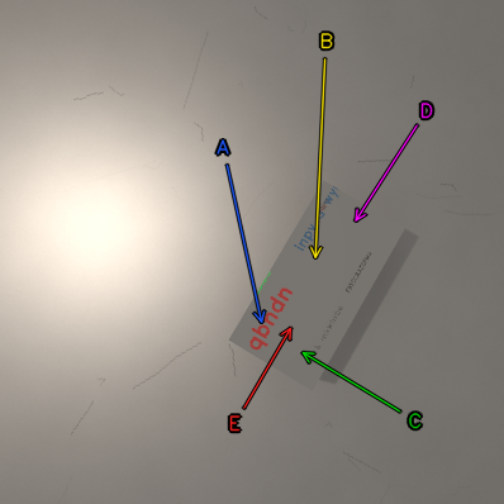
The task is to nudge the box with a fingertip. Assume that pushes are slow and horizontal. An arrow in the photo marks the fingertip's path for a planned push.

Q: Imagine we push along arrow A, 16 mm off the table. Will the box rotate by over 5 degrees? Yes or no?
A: Yes
